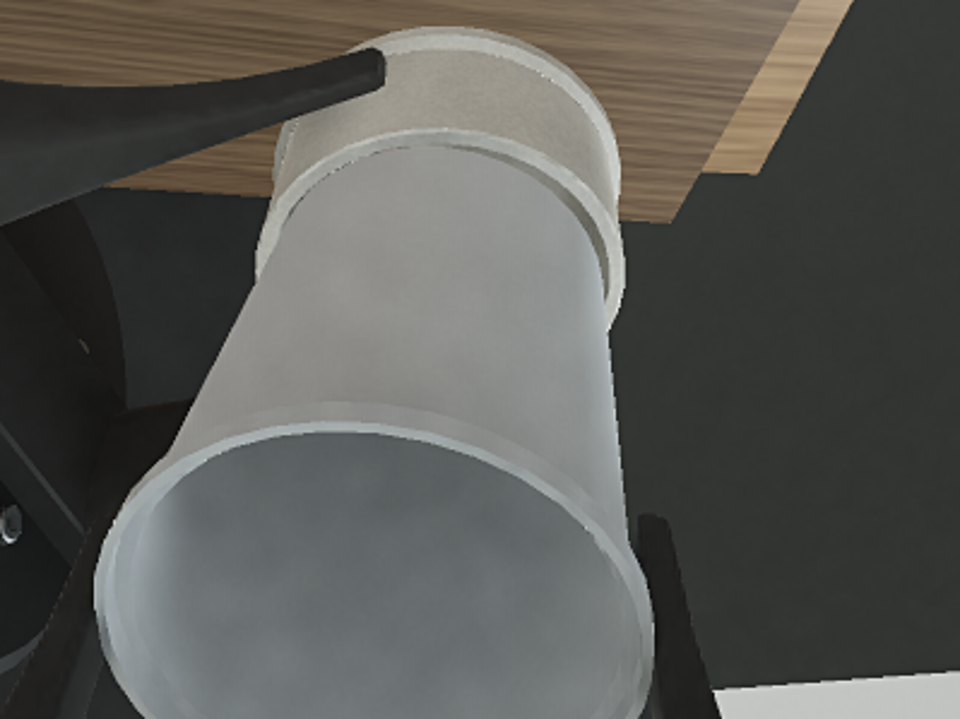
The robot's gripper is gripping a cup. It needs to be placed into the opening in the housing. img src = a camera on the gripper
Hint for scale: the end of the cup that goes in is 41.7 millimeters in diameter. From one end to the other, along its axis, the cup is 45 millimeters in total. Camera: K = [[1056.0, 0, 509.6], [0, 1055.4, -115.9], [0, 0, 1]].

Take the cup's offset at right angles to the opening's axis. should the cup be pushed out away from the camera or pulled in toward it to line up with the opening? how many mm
pushed out away from the camera, 6.0 mm
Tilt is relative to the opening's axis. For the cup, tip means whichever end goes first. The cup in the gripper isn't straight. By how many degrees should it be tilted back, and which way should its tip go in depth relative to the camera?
4.1°, tip toward the camera
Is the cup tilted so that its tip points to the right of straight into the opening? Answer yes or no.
yes
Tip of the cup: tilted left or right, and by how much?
Right by 4.7°
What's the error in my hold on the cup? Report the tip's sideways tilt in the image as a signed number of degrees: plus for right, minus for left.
4.7°
